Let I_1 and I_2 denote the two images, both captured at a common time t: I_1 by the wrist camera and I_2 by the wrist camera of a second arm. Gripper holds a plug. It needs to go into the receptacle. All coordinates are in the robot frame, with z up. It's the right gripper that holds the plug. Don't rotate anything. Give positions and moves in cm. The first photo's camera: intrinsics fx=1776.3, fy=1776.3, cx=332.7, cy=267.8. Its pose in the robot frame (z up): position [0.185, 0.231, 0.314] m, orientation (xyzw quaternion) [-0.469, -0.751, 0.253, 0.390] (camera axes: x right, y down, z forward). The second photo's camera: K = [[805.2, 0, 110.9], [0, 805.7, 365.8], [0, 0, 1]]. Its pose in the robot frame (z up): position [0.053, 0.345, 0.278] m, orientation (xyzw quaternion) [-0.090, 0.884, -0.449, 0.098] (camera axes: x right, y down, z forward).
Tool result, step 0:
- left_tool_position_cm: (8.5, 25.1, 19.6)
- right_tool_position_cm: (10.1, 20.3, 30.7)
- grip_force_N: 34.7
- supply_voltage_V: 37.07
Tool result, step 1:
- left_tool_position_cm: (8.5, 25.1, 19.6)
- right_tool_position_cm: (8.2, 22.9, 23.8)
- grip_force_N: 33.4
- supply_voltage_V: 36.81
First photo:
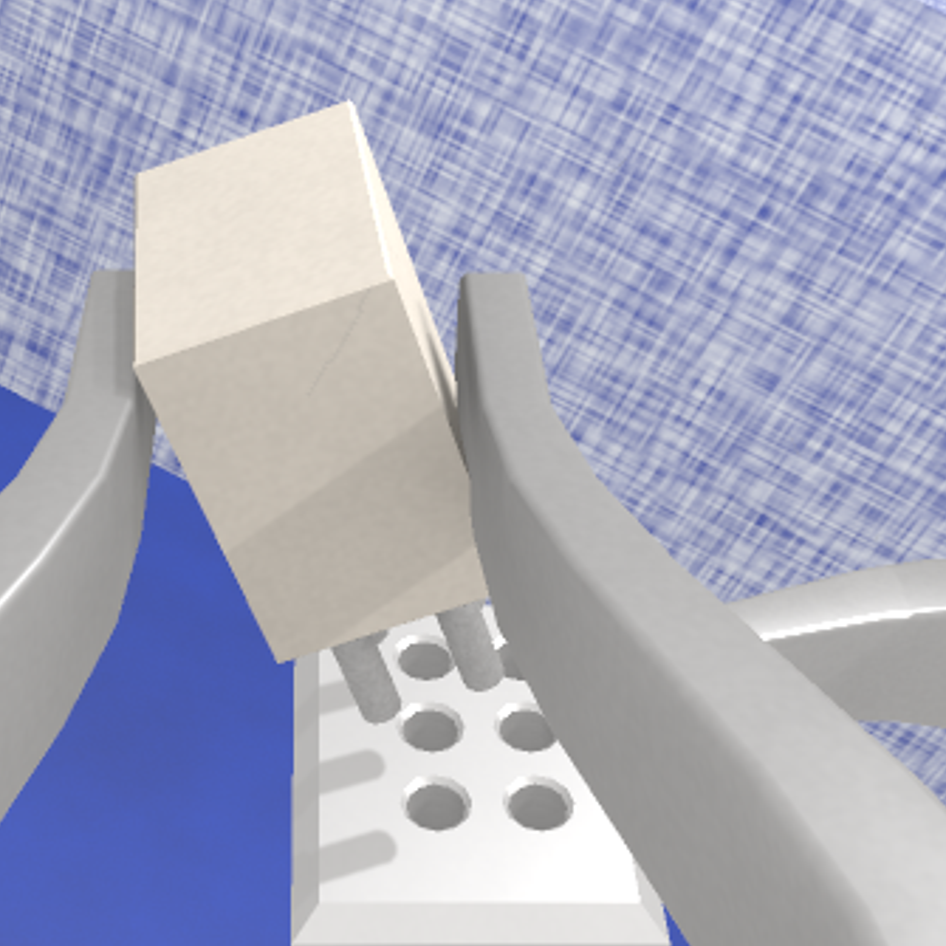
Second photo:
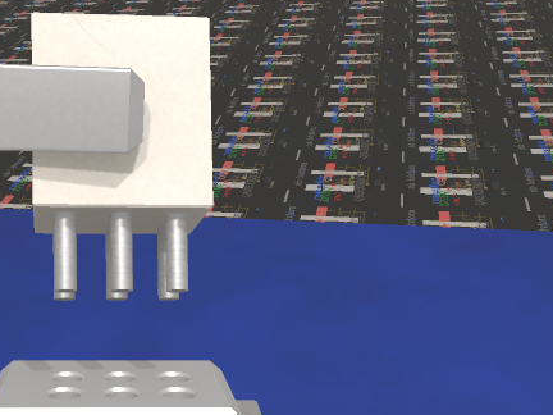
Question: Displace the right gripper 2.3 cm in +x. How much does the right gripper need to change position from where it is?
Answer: (2.3, 0.0, 0.0)
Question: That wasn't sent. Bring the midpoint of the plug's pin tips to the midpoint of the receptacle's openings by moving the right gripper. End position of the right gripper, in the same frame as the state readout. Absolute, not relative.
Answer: (8.0, 23.8, 22.8)
